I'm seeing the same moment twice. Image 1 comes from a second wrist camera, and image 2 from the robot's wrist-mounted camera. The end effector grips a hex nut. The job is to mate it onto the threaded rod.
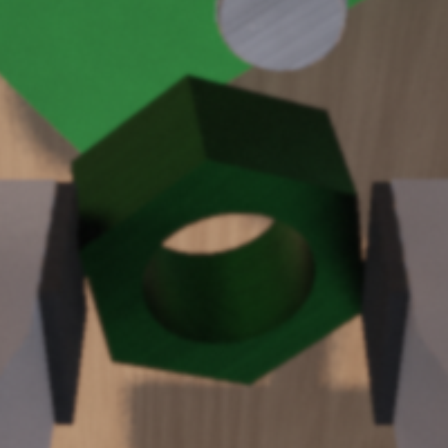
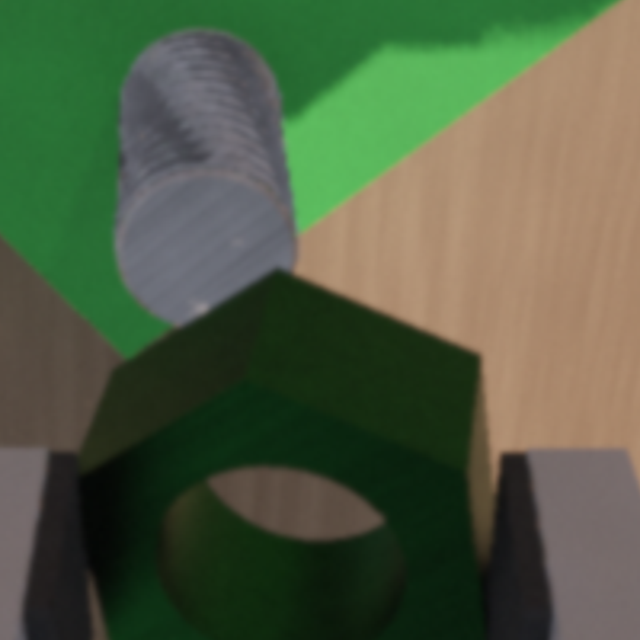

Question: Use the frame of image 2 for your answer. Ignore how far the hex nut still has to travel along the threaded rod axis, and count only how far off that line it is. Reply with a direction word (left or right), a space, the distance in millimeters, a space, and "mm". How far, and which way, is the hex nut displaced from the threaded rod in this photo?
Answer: right 8 mm
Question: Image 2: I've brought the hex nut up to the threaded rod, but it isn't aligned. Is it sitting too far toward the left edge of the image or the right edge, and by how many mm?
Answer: The right edge, 8 mm
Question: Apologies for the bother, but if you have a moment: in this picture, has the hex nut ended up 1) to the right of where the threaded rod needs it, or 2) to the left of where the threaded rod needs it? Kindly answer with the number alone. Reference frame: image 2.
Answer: 1
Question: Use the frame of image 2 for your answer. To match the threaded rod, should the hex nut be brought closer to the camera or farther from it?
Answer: Farther
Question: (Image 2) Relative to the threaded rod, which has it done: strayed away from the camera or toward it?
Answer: toward
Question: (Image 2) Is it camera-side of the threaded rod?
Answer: Yes.
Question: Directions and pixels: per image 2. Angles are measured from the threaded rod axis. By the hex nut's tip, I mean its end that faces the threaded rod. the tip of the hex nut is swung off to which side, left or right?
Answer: right
